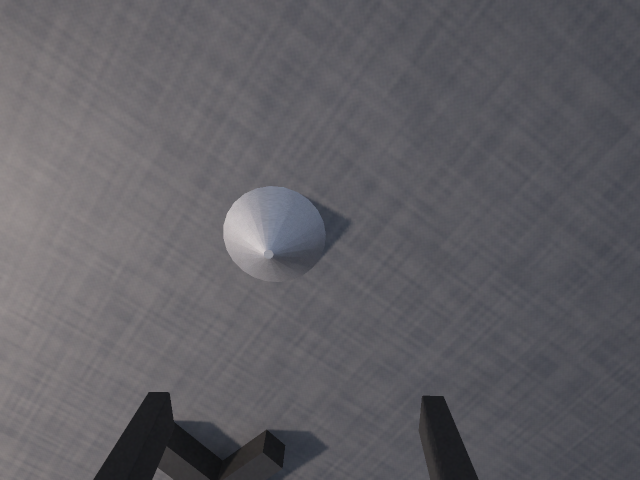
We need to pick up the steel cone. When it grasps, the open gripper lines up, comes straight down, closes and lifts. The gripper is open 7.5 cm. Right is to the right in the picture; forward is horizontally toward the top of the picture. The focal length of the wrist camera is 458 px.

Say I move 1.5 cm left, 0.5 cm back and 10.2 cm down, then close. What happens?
It slips out as the fingers close.

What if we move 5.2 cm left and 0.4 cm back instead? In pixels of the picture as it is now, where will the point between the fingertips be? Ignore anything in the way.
[127, 418]

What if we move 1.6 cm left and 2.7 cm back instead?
[247, 477]
